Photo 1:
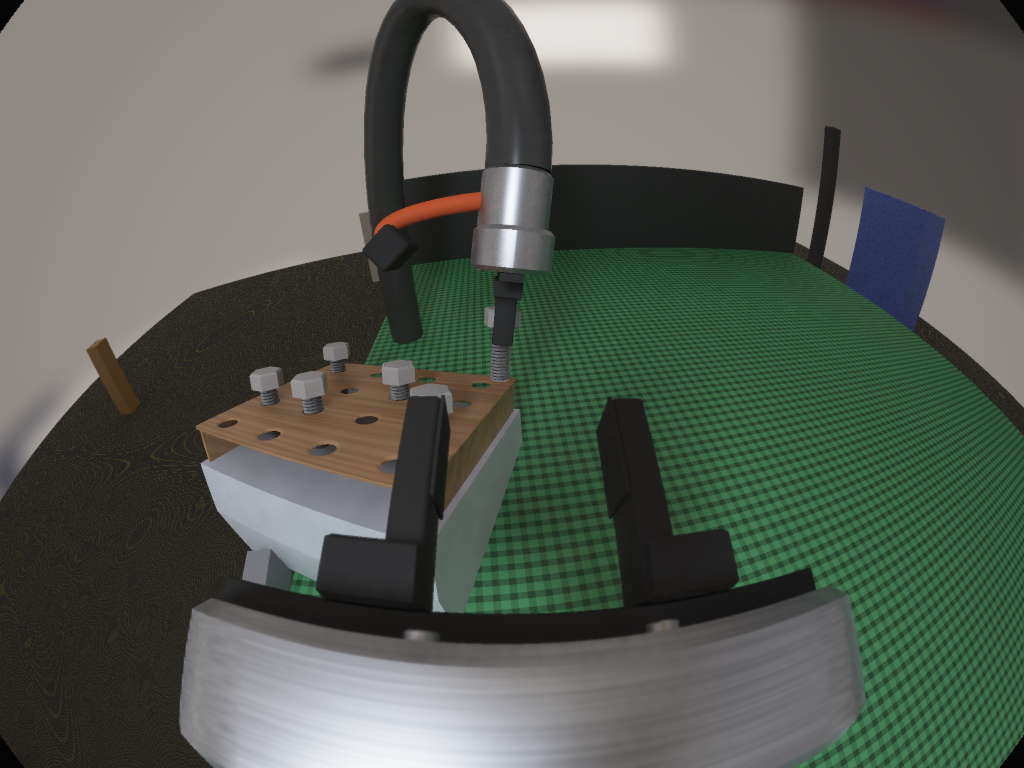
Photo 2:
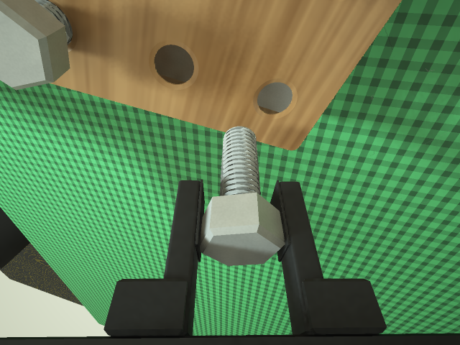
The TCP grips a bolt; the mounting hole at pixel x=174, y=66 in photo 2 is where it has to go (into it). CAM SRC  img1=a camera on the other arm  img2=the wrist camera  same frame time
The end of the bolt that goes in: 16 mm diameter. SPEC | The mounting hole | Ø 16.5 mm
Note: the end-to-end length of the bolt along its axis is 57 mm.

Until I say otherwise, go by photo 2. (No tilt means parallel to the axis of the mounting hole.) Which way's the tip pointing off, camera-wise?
Toward the camera.

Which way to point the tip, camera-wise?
Away from the camera.

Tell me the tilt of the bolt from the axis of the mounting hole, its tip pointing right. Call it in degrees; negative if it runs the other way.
+2

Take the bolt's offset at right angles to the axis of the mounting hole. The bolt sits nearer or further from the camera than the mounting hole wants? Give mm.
Further, 26.2 mm.

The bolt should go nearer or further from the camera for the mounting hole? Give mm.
Nearer, 26.2 mm.
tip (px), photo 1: (499, 378)
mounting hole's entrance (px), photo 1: (460, 403)
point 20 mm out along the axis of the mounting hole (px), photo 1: (459, 377)
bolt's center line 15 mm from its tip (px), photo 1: (500, 360)
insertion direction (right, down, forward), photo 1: [-0.01, 0.95, 0.31]
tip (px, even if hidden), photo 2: (239, 138)
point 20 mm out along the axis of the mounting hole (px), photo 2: (165, 88)
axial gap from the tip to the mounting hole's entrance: 9.6 mm
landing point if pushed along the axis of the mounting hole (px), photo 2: (238, 127)
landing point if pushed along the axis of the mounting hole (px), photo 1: (499, 390)

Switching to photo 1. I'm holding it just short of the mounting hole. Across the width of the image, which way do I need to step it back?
To the left.

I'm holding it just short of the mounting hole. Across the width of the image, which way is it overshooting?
To the right.

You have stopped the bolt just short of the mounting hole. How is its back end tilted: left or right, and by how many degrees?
Right, 2°

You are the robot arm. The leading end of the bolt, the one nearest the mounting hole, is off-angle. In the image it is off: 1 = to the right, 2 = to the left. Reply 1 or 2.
2
